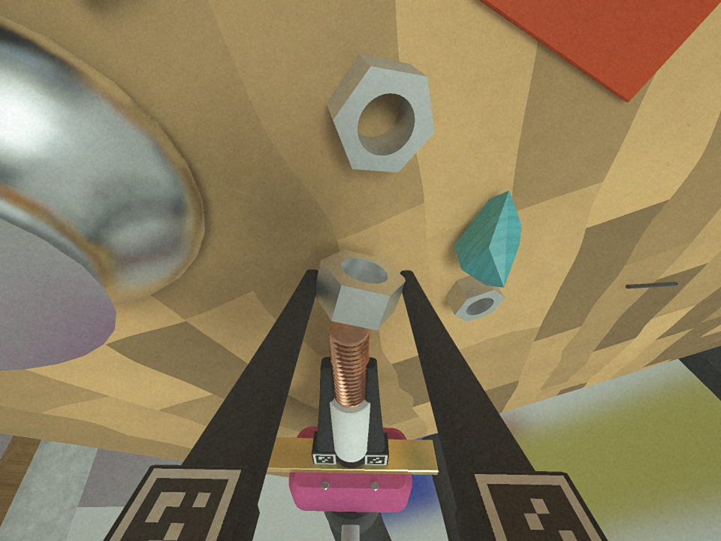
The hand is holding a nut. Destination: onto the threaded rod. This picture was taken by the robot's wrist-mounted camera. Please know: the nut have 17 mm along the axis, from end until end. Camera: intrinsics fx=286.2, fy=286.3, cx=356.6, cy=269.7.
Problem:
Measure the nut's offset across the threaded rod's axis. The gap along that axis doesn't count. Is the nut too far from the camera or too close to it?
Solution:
Too far from the camera, by 1.1 mm.
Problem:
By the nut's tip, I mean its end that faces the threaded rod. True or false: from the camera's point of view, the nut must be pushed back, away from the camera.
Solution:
False
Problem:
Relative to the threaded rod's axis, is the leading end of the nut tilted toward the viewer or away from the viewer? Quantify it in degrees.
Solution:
Toward, 7.2°
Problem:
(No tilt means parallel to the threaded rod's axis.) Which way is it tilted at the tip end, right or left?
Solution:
left
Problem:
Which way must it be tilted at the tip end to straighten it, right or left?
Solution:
right
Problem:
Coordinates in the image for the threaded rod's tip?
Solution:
(349, 328)
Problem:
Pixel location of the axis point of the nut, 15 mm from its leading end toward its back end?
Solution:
(363, 274)
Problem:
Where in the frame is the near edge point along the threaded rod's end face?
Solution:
(349, 343)
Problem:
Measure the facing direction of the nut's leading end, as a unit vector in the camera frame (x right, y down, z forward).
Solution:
[-0.25, 0.86, 0.45]
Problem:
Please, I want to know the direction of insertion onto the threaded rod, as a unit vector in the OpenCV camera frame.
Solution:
[0.00, 0.82, 0.58]
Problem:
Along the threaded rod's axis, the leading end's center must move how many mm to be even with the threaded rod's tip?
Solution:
14.6 mm
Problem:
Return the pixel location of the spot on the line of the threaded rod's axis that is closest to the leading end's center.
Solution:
(348, 304)
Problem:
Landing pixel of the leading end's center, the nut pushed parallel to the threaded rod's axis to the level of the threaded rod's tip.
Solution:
(354, 326)
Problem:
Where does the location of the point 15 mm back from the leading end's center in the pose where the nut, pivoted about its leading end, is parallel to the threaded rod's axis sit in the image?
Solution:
(354, 275)
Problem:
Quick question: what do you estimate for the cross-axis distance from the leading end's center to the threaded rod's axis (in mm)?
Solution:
2.7 mm
